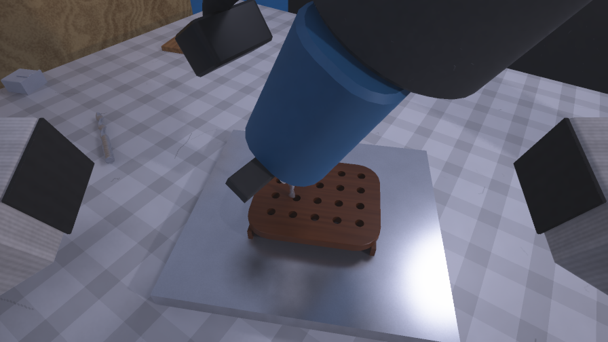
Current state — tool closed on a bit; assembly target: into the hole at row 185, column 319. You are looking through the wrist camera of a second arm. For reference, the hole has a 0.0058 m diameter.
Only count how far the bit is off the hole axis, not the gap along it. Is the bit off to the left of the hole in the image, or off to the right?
It's off to the left.
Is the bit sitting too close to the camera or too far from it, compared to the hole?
Too close
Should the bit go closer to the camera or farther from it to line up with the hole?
Farther
